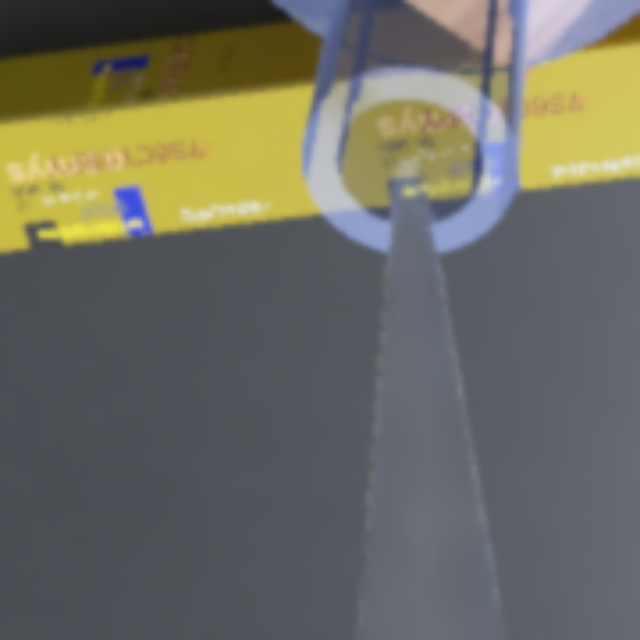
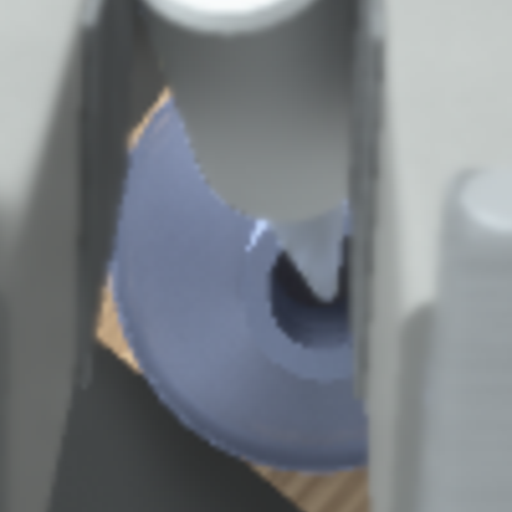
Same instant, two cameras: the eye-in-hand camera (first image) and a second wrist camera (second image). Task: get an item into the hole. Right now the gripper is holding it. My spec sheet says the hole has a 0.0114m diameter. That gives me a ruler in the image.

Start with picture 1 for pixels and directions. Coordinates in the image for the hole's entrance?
(410, 163)

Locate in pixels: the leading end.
(408, 168)

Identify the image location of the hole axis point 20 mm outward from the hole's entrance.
(389, 311)

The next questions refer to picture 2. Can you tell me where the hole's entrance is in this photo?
(324, 290)

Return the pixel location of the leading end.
(325, 289)

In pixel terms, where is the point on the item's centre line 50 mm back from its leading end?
(280, 108)

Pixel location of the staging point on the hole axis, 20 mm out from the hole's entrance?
(329, 309)

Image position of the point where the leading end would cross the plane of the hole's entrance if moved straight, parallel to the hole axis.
(325, 288)

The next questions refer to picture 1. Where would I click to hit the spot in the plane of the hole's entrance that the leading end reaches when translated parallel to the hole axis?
(408, 165)

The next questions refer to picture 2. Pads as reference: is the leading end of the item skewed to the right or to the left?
Right

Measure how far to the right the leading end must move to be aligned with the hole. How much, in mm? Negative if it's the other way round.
0

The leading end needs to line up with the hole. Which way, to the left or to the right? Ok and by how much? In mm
0 mm

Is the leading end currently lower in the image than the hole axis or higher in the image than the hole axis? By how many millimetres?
0 mm

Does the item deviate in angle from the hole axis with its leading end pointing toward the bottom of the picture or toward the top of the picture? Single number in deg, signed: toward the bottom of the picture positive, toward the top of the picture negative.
20

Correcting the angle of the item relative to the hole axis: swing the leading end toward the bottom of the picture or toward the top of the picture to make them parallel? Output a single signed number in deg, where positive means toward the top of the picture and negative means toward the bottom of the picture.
20

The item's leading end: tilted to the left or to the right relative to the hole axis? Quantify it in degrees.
Right, 5°

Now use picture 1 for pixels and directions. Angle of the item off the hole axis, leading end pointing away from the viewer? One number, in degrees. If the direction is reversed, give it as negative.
-19

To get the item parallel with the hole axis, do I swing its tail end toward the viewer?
Yes
